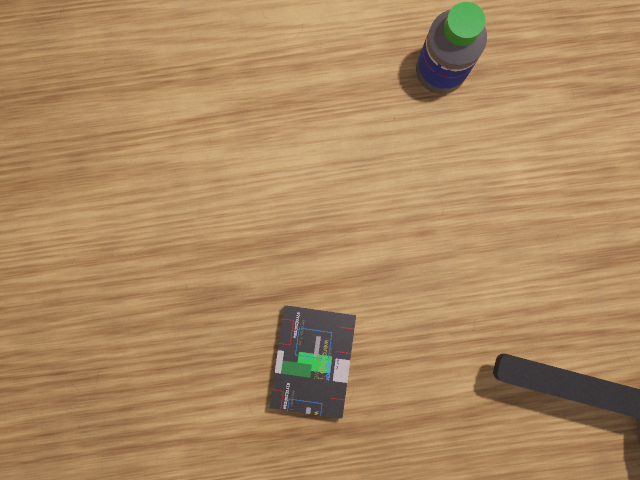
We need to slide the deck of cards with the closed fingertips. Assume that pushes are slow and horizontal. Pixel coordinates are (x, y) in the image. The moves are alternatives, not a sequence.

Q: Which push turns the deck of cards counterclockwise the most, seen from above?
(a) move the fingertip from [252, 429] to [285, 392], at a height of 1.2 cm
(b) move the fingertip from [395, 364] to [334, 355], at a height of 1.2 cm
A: (b)

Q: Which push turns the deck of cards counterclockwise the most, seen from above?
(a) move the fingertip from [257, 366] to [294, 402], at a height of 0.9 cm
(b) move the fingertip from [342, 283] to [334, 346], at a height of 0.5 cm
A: (a)

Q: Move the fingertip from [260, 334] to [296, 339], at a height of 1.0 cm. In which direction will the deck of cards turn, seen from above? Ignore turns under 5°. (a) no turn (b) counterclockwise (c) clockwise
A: c

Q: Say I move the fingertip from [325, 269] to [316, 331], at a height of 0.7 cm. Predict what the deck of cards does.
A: It slides along with almost no turn.

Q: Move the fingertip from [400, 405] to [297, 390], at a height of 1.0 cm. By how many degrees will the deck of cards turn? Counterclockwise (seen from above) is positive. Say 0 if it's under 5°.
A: -41

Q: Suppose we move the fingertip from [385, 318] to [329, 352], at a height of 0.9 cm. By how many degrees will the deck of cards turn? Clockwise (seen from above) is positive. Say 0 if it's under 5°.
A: -8

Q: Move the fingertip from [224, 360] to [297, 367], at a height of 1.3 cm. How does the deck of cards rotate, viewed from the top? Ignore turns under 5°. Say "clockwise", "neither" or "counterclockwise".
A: counterclockwise

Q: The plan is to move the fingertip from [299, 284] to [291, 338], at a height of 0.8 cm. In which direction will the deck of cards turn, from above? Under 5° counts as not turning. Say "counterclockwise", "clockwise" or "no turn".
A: counterclockwise

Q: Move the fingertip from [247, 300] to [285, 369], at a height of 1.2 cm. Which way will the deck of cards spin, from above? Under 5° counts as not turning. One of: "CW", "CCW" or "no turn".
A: CCW

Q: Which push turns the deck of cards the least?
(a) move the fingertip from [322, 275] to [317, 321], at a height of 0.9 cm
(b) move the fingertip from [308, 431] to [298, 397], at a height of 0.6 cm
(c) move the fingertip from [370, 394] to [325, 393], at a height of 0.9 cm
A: (a)
